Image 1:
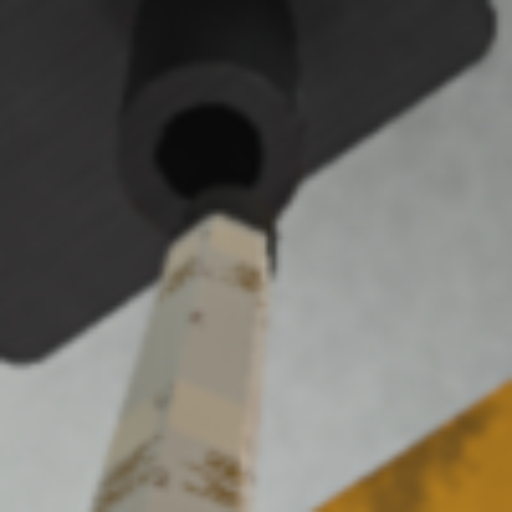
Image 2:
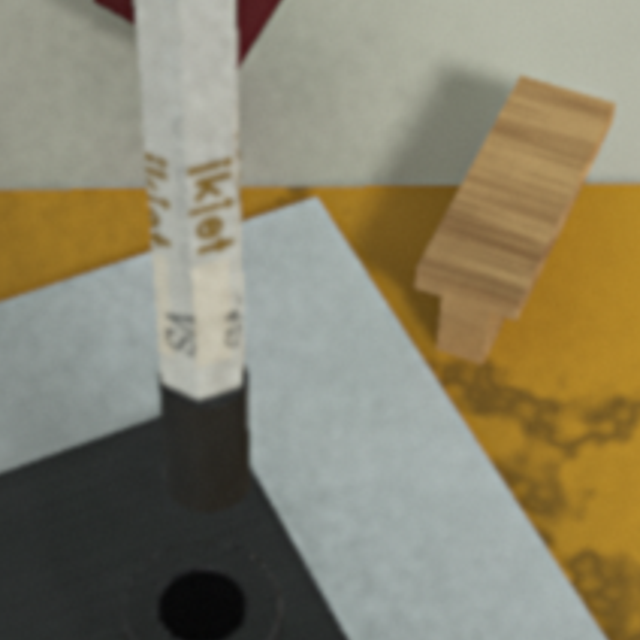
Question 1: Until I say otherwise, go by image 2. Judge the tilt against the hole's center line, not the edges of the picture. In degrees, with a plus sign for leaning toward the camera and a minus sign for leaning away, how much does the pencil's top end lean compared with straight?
-9°

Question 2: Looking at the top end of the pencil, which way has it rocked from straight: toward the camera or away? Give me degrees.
Away from the camera, 9°

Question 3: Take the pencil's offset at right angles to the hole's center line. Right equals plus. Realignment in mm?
-1.5 mm
